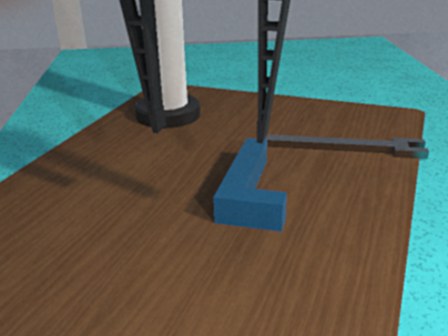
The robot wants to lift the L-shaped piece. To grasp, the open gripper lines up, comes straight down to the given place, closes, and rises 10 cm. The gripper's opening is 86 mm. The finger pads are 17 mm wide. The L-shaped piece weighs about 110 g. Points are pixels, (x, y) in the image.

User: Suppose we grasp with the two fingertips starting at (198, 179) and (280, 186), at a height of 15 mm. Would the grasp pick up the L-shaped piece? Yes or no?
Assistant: Yes
